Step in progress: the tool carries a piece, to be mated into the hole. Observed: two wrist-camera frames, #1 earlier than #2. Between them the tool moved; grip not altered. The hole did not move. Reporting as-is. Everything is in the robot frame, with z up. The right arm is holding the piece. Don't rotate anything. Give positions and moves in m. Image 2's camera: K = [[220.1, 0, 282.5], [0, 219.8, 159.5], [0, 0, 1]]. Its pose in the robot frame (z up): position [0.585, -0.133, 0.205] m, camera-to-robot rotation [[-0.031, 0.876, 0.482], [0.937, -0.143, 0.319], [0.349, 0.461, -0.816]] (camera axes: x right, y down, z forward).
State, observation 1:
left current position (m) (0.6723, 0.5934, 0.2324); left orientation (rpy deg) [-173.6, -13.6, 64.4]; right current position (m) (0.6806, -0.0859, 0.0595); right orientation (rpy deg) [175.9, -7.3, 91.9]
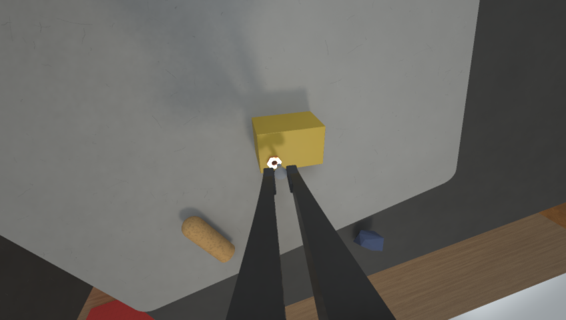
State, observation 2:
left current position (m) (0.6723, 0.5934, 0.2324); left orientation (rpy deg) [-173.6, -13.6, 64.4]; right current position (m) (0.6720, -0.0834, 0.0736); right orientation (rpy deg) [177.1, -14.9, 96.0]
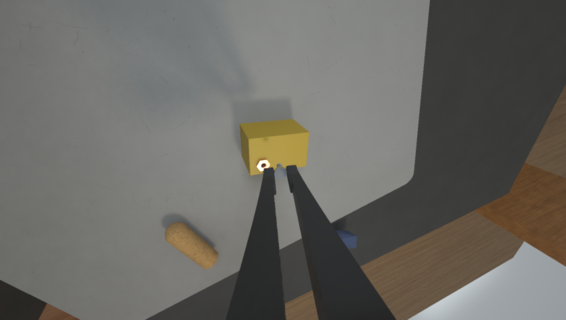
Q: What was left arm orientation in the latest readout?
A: [-173.6, -13.6, 64.4]
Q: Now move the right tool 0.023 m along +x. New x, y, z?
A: (0.6950, -0.0834, 0.0736)
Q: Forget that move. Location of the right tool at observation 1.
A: (0.6806, -0.0859, 0.0595)
